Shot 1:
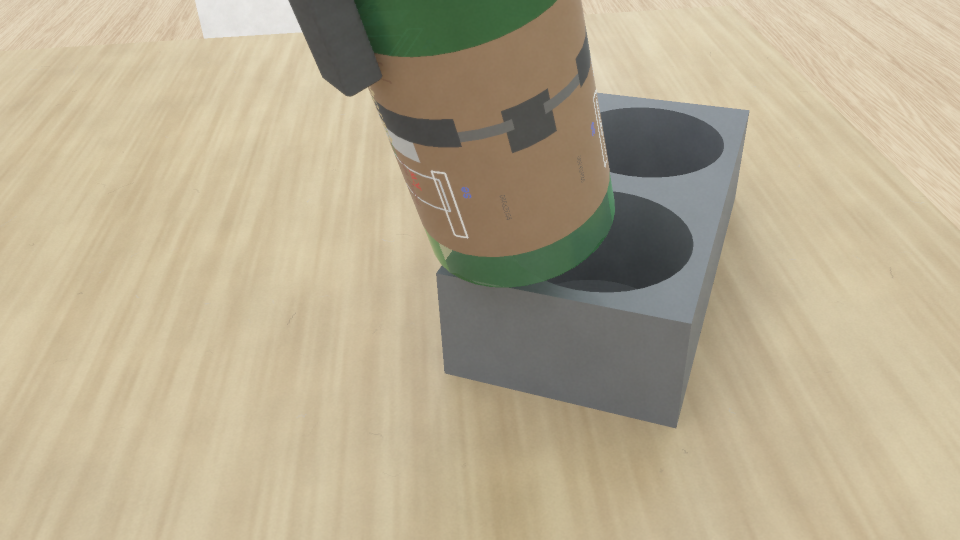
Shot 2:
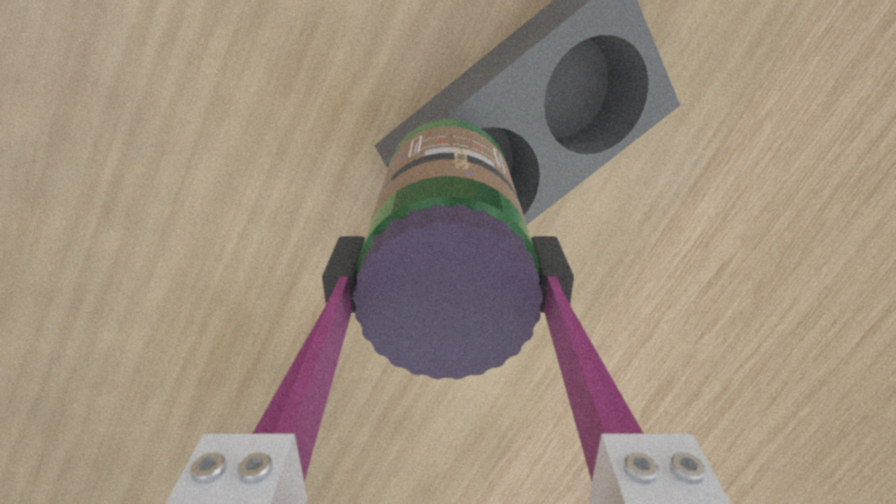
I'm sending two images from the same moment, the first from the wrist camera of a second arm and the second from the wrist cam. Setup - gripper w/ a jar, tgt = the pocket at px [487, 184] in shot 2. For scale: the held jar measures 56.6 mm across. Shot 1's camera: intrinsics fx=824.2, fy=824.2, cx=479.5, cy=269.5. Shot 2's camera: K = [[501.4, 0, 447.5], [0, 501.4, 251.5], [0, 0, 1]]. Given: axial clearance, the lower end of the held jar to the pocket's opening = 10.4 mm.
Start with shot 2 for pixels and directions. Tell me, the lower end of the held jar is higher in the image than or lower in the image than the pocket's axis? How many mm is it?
8.4 mm higher

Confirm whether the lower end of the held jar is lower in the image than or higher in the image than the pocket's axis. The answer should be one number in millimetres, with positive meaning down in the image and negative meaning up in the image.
-8.4

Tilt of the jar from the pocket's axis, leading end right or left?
right

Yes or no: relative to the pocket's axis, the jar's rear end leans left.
yes

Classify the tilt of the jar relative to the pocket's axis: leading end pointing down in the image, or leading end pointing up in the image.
up

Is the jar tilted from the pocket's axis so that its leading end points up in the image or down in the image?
up
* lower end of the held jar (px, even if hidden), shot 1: [522, 221]
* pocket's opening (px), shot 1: [599, 236]
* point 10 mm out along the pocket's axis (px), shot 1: [600, 209]
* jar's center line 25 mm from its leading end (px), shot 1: [504, 158]
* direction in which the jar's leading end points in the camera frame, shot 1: [0.24, 0.67, 0.70]
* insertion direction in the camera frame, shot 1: [0.04, 0.81, 0.58]
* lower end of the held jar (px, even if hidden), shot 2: [447, 178]
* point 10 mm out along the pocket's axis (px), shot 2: [494, 190]
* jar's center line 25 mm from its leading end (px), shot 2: [447, 197]
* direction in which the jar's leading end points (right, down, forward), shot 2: [0.00, -0.47, 0.88]
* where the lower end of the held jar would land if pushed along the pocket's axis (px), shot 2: [442, 172]
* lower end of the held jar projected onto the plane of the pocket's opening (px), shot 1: [522, 250]

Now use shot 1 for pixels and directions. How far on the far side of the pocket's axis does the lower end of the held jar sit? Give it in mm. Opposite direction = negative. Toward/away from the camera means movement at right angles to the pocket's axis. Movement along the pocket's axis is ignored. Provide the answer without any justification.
-8.5

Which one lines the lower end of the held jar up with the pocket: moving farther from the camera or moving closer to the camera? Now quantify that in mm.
8.5 mm farther
